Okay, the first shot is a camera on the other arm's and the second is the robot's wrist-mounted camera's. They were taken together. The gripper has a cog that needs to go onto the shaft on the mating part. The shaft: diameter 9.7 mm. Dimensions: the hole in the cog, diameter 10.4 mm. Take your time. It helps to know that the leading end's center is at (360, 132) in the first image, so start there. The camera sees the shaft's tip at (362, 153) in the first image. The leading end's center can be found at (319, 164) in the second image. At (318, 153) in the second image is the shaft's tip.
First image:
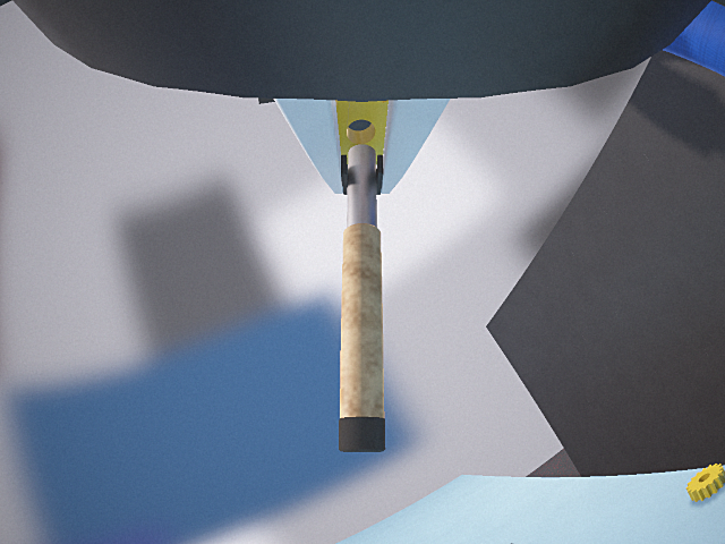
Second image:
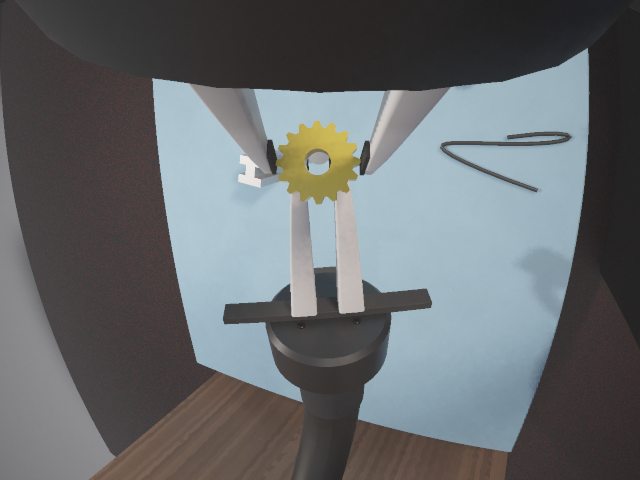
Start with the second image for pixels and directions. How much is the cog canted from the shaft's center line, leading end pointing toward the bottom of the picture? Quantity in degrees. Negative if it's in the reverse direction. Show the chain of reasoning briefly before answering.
Leading end at (319, 164)
10 mm back along its center line: (317, 161)
If it were straight, that would be at (320, 168)
The difference has a component of 6.4 px toward the top of the picture
At about 2.54 px/mm, that's 6.4 / 2.54 = 2.5 mm
Its rear end leans asin(2.5 / 10) = 14° that way, so its leading end points toward the bottom of the picture
Answer: 14

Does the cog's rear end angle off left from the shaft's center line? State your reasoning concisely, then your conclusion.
Leading end at (319, 164)
10 mm back along its center line: (317, 161)
If it were straight, that would be at (320, 168)
The difference has a component of 2.5 px left
At about 2.58 px/mm, that's 2.5 / 2.58 = 1.0 mm
Its rear end leans asin(1.0 / 10) = 6° that way, so its leading end points right
Answer: yes

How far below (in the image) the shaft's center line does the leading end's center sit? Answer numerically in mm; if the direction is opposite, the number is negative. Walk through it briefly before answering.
Leading end at (319, 164), shaft at (318, 153)
Gap along the axis ≈ 7.1 mm
Pushed straight on, it lands at (318, 162)
Its miss has a component of 8.4 px toward the bottom of the picture
Scale that way ≈ 2.28 px/mm
Offset = 8.4 / 2.28 = 3.7 mm
Answer: 3.7
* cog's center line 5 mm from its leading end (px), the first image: (359, 125)
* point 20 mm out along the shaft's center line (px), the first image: (362, 115)
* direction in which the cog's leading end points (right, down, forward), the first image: [0.08, 0.77, -0.64]
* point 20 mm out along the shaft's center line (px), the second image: (320, 159)
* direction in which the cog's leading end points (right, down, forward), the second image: [0.06, -0.11, 0.99]
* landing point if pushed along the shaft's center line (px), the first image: (360, 146)
